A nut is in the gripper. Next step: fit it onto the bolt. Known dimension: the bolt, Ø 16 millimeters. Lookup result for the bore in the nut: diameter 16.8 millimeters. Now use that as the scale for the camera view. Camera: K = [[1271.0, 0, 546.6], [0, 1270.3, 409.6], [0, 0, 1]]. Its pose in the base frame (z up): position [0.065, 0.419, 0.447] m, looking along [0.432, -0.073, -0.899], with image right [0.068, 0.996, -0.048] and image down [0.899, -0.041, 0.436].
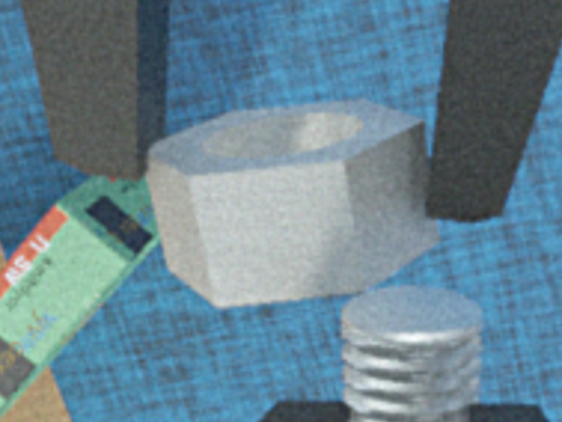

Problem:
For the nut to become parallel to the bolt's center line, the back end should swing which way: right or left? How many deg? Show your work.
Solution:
Leading end at (305, 257)
10 mm back along its center line: (288, 168)
If it were straight, that would be at (301, 167)
The difference has a component of 13.1 px left
At about 9.68 px/mm, that's 13.1 / 9.68 = 1.4 mm
Its back end leans asin(1.4 / 10) = 8° that way, so its leading end points right
So: right, 8°

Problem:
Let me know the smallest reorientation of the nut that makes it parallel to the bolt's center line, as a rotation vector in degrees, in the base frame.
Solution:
[0, -1, -8]

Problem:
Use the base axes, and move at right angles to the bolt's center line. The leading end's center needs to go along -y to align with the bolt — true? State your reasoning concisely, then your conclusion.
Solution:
Move right ≈ 11.4 mm, along [0.11, 0.98, -0.19]
Move farther from the camera ≈ -3.0 mm, along [-0.02, -0.18, -0.98]
y: 11.4 × 0.98 + -3.0 × -0.18 = 11.7 mm
So: no

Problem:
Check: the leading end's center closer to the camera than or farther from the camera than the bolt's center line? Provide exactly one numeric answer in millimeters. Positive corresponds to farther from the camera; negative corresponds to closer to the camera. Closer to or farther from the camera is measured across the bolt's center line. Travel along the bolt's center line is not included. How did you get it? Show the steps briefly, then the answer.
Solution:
Leading end at (305, 257), bolt at (411, 309)
Gap along the axis ≈ 4.9 mm
Pushed straight on, it lands at (306, 300)
Its miss has a component of 10.1 px farther from the camera
Scale that way ≈ 3.35 px/mm
Offset = 10.1 / 3.35 = 3.0 mm
So: +3.0

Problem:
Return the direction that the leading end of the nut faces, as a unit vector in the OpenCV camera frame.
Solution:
[0.09, 0.89, 0.45]

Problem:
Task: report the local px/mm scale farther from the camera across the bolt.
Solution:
3.4

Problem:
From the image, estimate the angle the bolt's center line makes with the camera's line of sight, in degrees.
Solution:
68°

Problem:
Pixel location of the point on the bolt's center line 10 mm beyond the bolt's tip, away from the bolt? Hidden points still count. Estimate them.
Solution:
(411, 221)
